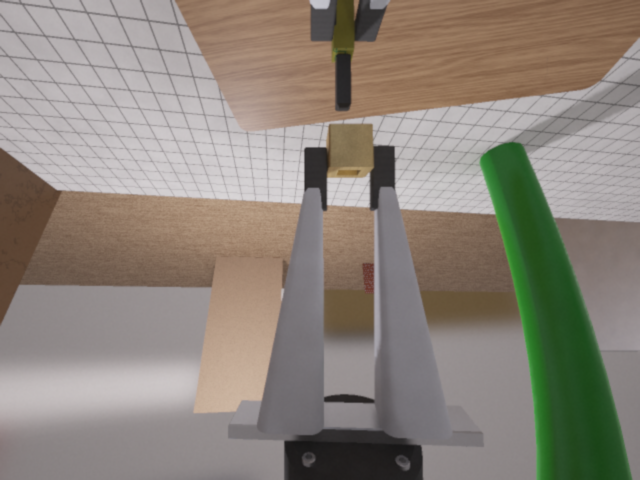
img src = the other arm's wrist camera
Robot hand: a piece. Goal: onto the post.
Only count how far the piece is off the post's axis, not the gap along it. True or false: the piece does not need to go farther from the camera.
False
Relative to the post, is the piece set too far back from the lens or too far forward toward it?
Too far forward toward the lens, 2 mm.
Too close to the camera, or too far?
Too close.
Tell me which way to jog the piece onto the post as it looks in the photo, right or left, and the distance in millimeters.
Left, 2 millimeters
